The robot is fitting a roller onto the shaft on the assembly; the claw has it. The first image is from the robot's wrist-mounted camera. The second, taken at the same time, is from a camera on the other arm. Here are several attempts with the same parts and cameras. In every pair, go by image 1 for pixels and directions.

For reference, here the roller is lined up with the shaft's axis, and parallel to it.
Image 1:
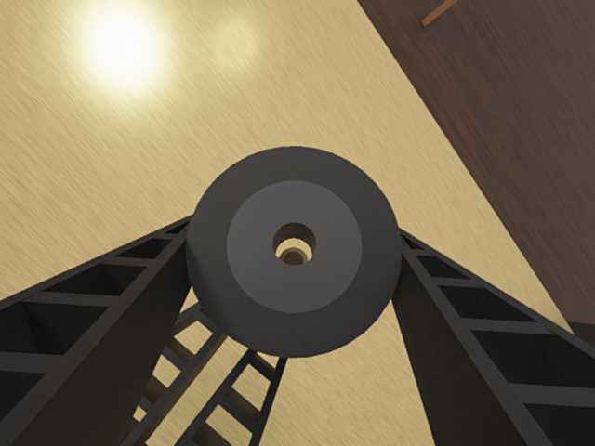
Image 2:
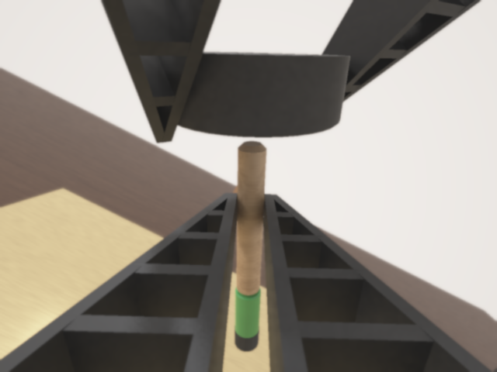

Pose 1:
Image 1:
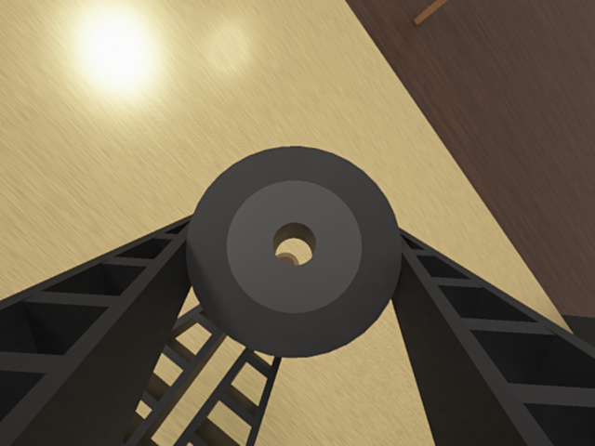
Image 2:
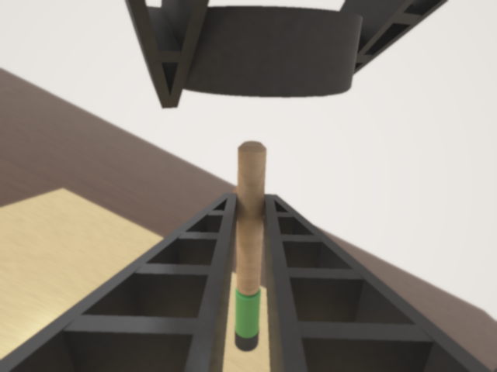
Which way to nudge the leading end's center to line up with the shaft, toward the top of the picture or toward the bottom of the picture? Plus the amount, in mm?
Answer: 0 mm
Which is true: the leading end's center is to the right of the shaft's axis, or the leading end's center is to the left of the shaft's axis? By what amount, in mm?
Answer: 3 mm right
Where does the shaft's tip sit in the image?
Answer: [285, 265]

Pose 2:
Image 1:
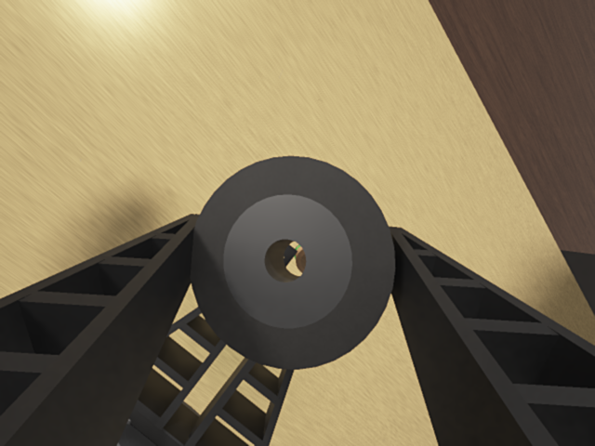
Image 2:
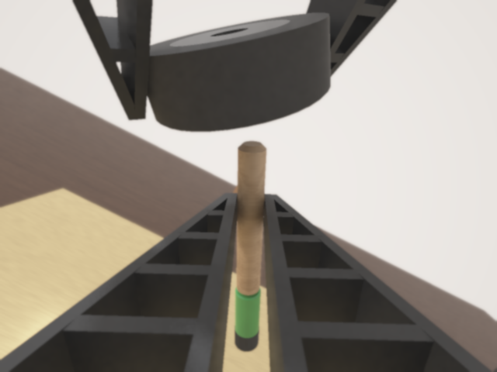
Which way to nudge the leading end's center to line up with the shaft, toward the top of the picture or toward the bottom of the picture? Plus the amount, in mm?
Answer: 2 mm down
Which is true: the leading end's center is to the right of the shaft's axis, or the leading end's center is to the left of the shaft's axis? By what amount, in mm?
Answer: 3 mm left
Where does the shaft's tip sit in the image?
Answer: [309, 261]

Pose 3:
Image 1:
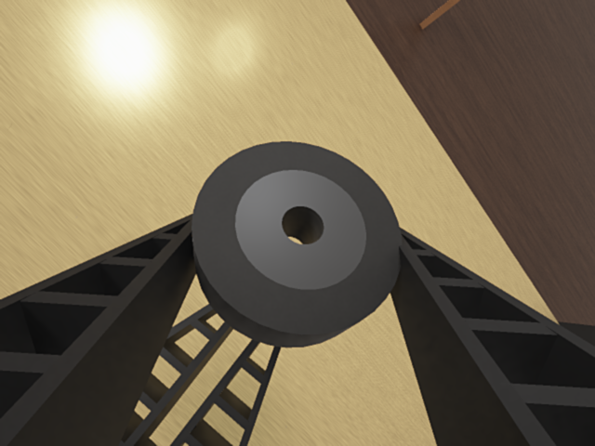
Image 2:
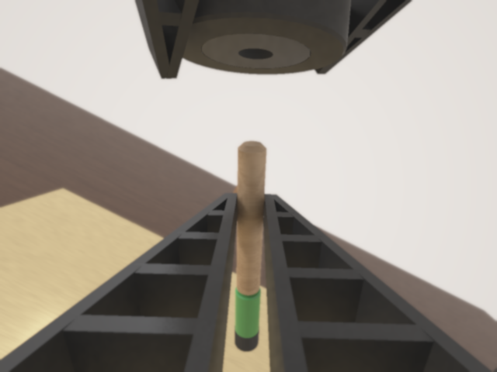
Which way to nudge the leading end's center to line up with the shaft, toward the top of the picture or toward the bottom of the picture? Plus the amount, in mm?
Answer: 4 mm down
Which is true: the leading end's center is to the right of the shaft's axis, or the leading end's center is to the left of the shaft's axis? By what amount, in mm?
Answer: 3 mm right
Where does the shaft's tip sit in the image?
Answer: [280, 276]

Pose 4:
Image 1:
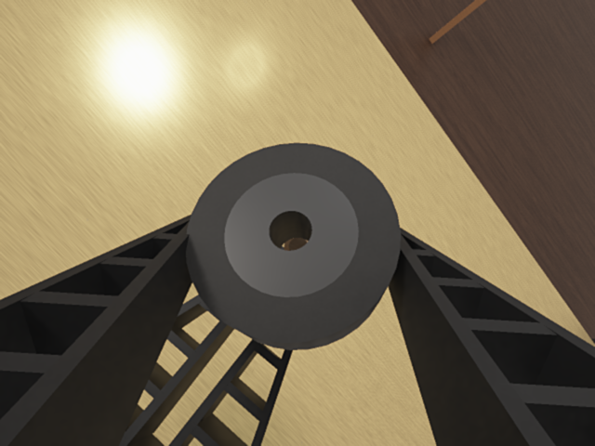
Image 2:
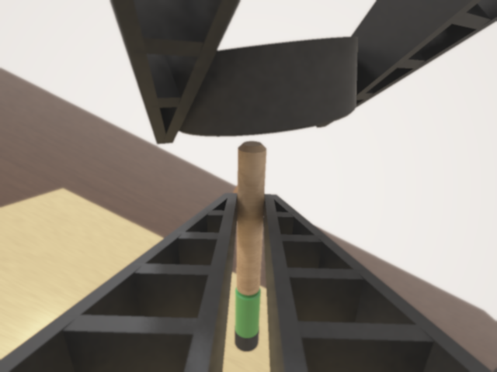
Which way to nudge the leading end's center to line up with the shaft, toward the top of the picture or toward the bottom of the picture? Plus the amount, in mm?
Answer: 5 mm up
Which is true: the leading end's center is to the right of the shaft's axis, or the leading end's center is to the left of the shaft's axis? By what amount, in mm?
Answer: 0 mm
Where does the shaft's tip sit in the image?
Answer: [298, 246]

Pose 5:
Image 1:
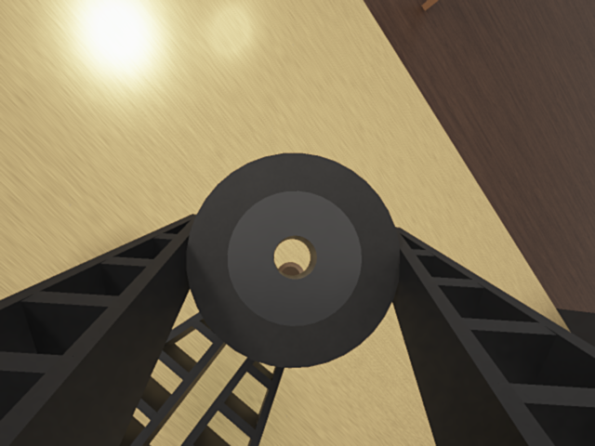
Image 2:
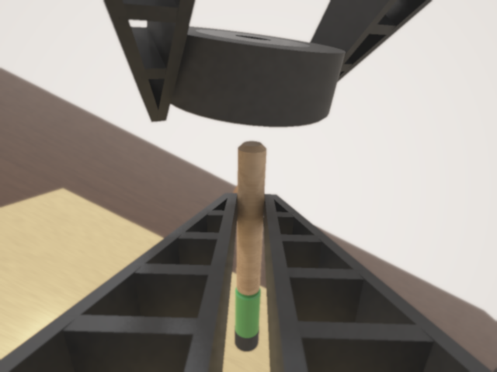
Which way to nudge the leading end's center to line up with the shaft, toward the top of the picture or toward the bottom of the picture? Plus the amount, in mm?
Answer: 5 mm down
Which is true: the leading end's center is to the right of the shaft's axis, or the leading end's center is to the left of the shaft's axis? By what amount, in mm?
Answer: 0 mm
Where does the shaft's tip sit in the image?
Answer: [290, 275]
